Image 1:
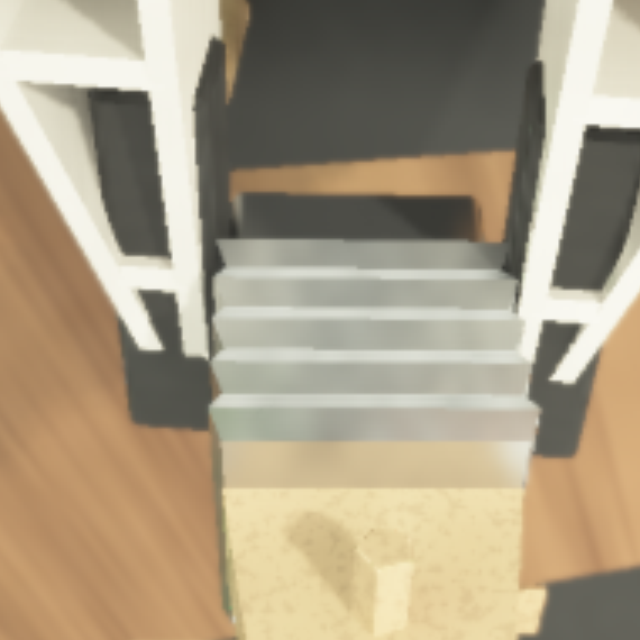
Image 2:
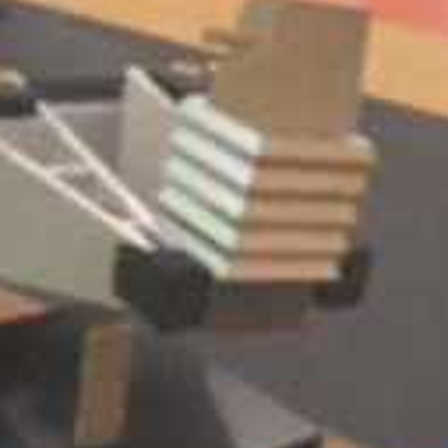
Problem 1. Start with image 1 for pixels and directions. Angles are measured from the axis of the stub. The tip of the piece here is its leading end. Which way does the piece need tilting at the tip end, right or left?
Right
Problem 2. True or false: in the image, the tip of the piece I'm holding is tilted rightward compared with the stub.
False
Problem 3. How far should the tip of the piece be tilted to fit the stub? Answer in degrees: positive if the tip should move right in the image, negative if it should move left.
+6.1°
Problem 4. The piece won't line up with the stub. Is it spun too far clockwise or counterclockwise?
It's spun 9.2° too far clockwise.
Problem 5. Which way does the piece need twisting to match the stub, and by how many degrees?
Counterclockwise, 9.2°
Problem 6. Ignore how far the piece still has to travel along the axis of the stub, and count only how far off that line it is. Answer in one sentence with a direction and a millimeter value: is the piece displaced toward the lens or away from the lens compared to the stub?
It is displaced 5.8 mm away from the lens.
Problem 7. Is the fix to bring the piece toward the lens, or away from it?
Toward the lens, 5.8 mm.
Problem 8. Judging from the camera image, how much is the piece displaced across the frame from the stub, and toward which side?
17.3 mm toward the right
